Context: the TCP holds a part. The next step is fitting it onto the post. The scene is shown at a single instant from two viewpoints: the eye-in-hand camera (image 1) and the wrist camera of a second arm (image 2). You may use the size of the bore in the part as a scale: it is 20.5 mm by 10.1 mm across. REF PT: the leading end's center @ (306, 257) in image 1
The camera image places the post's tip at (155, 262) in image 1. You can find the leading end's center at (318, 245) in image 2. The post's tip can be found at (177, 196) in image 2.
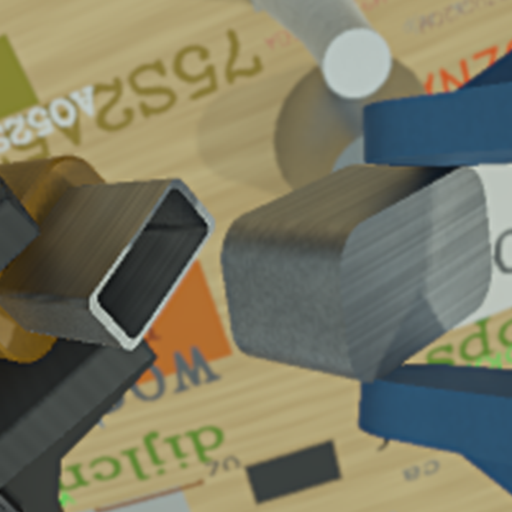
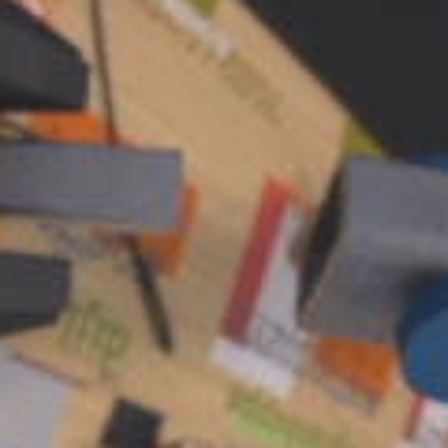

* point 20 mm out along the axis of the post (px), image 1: (280, 268)
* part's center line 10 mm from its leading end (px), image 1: (384, 265)
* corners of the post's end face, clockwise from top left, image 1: (176, 172), (218, 223), (130, 354), (84, 304)
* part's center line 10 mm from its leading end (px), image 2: (396, 259)
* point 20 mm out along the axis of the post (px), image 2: (348, 212)
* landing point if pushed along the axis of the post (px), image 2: (173, 232)
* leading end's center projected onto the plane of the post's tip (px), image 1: (196, 254)

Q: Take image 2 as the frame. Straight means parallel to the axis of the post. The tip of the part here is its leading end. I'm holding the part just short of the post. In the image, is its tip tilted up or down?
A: Up

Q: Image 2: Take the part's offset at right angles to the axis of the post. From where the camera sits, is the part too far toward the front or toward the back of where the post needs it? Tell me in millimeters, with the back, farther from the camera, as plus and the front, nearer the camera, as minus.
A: +4.3 mm

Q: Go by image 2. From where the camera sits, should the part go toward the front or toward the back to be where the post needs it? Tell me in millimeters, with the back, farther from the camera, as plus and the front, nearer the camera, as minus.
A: -4.3 mm

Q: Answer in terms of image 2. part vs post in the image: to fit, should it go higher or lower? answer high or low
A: high

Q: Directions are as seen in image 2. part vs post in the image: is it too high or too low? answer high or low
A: low

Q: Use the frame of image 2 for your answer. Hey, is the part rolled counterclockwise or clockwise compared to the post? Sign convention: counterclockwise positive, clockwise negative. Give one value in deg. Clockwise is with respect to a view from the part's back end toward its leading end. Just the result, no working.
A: -31

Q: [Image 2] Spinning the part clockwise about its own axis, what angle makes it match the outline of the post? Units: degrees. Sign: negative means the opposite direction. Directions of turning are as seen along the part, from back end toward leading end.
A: -31

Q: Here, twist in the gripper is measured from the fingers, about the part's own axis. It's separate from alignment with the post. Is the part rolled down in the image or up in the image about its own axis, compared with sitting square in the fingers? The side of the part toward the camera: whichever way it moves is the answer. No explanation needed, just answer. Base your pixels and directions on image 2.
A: down

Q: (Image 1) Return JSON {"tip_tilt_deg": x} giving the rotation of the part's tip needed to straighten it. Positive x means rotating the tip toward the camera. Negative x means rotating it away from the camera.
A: {"tip_tilt_deg": -4}
